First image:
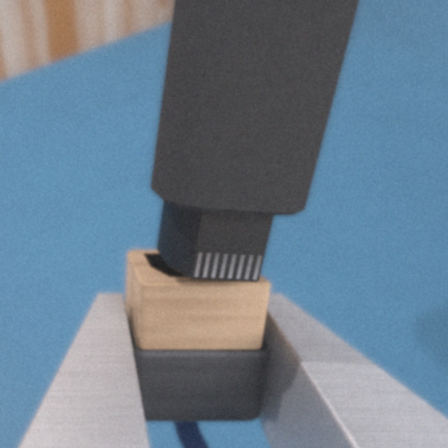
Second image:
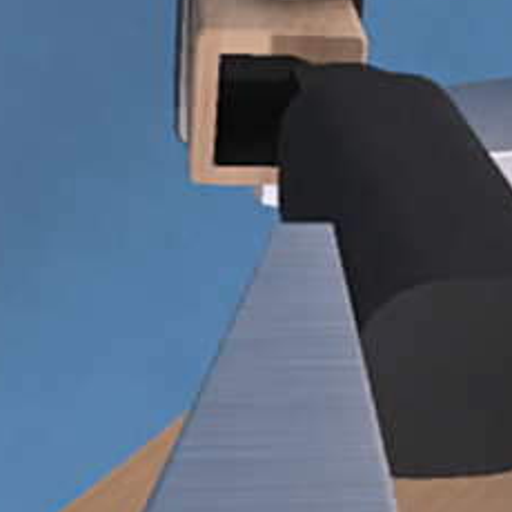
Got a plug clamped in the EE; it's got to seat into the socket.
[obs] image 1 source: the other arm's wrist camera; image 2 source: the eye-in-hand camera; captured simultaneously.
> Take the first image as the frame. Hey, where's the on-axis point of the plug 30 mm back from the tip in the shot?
(251, 45)

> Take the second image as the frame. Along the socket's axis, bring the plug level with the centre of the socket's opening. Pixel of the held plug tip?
(341, 109)

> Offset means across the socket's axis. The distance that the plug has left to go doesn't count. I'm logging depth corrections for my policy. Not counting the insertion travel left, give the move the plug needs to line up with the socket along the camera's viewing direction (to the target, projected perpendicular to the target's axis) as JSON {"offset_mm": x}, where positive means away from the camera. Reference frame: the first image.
{"offset_mm": 7.1}

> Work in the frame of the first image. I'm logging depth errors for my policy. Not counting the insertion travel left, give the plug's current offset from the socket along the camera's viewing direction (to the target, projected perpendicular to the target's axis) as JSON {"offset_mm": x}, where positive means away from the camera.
{"offset_mm": -7.1}

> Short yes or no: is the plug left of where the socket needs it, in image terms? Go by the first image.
No

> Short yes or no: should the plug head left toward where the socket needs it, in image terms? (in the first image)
Yes

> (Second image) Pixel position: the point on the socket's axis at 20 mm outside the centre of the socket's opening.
(294, 210)

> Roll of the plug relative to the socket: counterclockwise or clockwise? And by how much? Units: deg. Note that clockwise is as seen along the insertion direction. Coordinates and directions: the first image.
counterclockwise, 2°

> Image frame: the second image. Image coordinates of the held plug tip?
(344, 119)

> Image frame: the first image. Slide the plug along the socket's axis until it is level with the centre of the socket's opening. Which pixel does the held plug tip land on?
(208, 279)

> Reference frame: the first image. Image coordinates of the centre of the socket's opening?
(191, 264)

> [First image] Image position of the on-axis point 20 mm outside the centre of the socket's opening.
(203, 141)

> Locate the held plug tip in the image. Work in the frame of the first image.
(209, 265)

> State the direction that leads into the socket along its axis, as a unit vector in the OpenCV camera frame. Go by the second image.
[-0.02, -0.54, 0.84]

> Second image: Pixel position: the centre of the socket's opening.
(275, 112)

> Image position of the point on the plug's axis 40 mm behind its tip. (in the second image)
(444, 336)

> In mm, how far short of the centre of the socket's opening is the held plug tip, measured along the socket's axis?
2.2 mm
